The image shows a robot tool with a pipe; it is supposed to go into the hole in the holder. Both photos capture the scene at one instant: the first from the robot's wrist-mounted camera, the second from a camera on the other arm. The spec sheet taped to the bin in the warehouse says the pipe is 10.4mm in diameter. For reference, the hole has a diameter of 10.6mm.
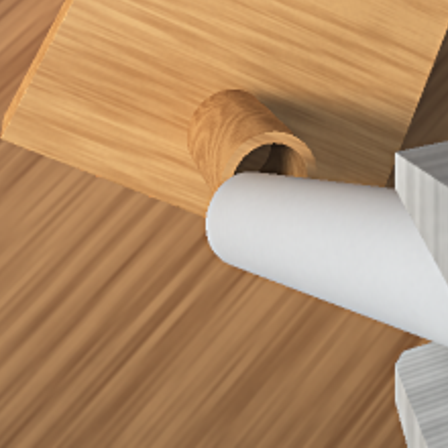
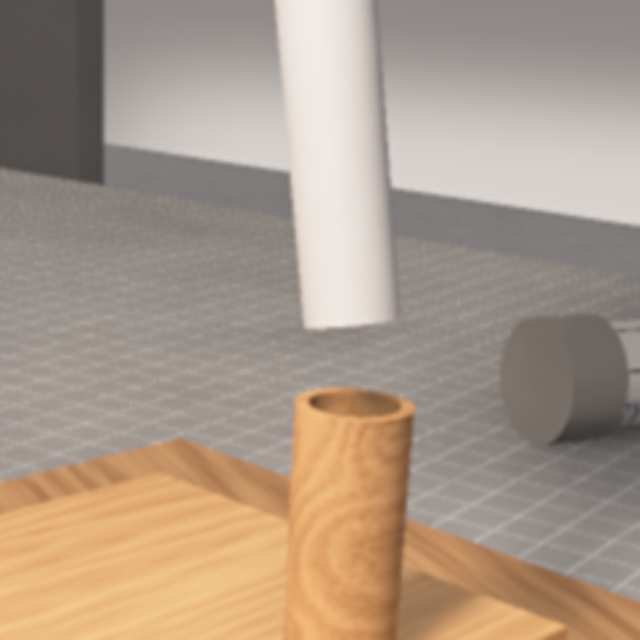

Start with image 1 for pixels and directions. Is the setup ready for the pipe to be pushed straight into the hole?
Not yet. Tilt the pipe's rear end 8 deg left and 11 deg down in the image, pivoting on its tip. Move the pipe 5 mm right and 1 mm up in the image. Then push it straight in.
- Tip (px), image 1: (247, 218)
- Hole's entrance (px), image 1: (270, 185)
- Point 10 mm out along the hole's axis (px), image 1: (287, 207)
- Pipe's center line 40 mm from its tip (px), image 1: (393, 253)
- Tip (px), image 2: (352, 323)
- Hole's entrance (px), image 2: (354, 404)
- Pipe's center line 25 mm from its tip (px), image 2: (332, 75)
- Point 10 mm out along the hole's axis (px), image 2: (360, 315)
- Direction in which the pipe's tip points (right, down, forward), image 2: [0.08, 0.97, 0.23]
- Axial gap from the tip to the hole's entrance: 10 mm
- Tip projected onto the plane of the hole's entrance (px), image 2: (347, 416)
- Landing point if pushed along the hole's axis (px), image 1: (232, 194)
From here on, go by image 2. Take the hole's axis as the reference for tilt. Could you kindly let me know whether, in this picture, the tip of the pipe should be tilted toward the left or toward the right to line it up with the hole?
The tip should be tilted toward the left.
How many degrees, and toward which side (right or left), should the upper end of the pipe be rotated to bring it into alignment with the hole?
8° to the right
